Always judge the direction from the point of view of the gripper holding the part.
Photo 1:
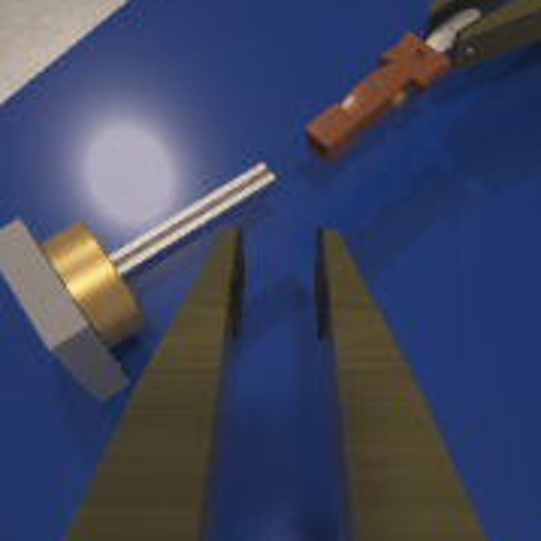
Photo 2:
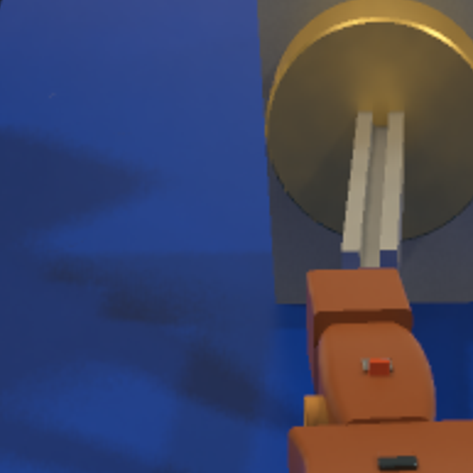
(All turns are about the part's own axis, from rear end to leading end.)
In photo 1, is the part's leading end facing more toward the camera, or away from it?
toward
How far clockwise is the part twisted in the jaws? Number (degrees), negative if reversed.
0
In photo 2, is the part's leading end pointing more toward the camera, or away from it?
away
